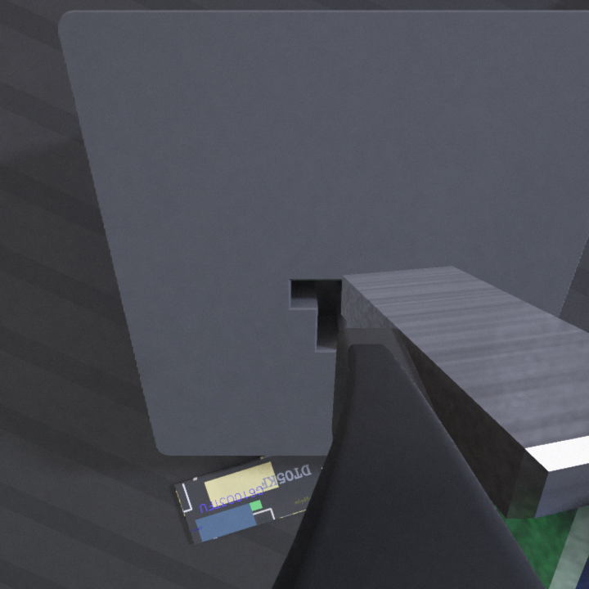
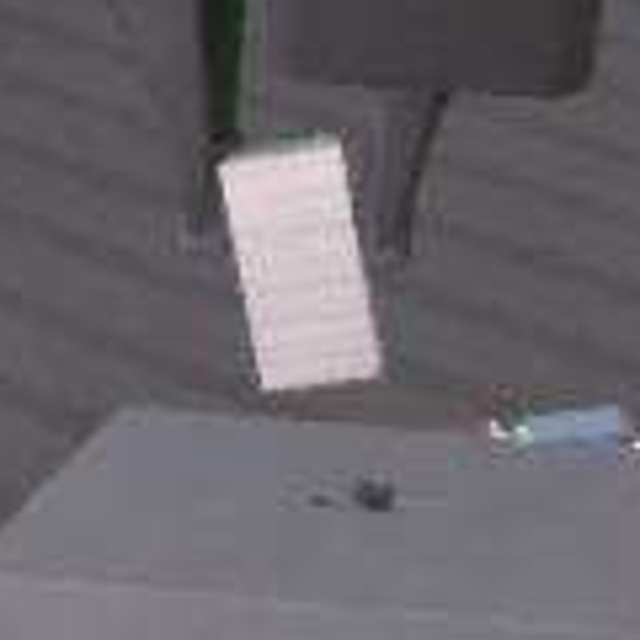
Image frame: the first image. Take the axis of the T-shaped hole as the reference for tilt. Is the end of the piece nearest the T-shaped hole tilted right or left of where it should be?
left

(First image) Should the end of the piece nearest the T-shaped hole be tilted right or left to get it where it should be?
right

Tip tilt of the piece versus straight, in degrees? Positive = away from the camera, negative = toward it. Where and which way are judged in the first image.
+2°

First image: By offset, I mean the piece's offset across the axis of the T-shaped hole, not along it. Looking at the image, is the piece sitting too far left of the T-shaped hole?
No

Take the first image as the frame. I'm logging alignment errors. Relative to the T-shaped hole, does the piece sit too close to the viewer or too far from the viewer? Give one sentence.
It sits too close to the viewer.

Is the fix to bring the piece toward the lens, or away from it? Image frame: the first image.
Away from the lens, 10.3 mm.

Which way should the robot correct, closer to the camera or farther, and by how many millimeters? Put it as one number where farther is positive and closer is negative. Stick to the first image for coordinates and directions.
+10.3 mm
